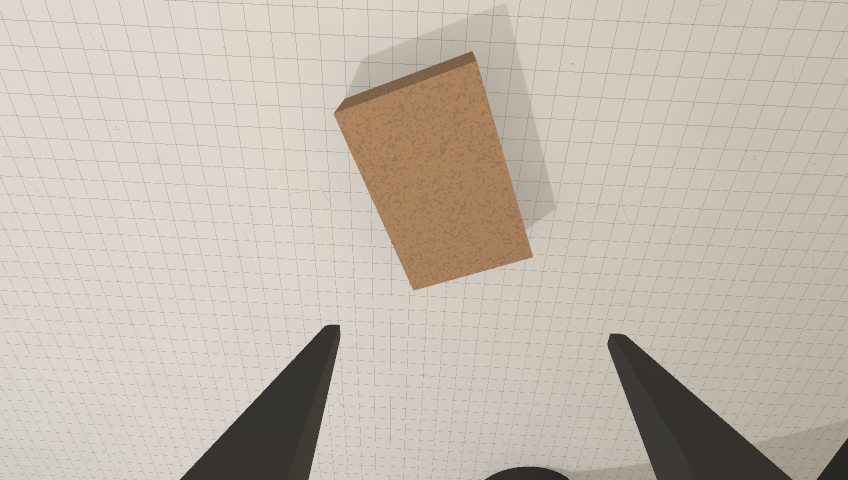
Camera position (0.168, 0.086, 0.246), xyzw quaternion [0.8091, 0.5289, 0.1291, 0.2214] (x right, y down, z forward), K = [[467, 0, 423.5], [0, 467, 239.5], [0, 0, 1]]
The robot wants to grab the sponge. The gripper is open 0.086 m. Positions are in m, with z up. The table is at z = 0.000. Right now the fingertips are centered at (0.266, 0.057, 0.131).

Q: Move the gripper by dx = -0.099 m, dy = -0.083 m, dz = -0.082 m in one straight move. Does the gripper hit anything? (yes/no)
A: no

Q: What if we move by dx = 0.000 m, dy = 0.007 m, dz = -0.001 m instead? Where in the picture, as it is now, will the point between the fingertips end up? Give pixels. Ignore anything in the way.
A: (495, 325)

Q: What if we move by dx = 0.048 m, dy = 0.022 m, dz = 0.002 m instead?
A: (580, 416)

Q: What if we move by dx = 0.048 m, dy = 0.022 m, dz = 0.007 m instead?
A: (586, 428)

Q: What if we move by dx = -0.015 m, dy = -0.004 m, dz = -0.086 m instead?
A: (442, 190)
